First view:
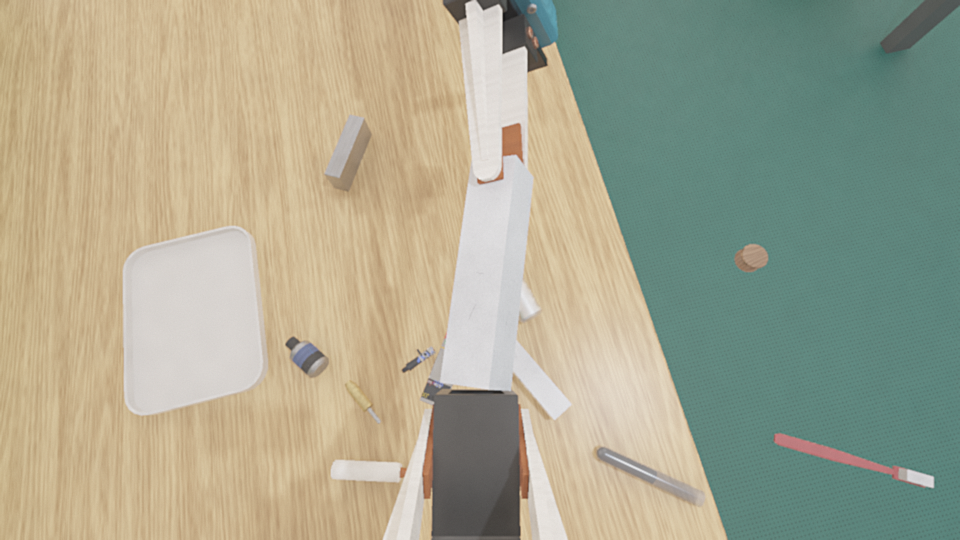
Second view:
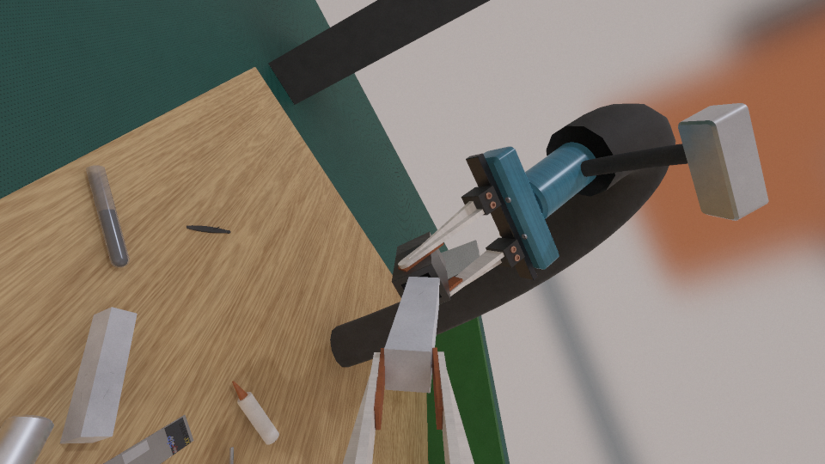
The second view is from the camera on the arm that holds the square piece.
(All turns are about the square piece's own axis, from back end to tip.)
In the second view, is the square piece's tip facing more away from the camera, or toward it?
Away
